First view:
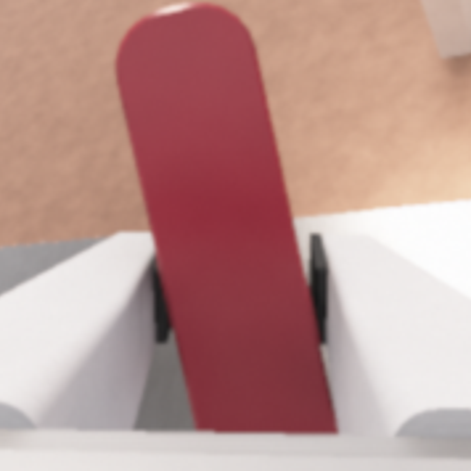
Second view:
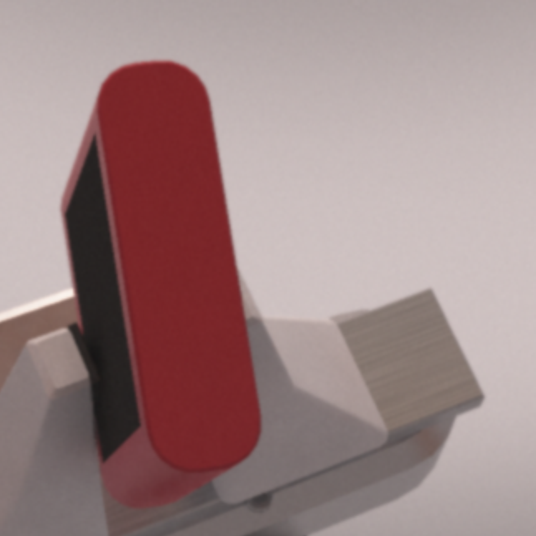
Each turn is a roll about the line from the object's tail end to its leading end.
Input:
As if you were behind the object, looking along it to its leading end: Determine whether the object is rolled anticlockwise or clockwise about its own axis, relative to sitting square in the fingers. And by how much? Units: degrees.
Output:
13° anticlockwise
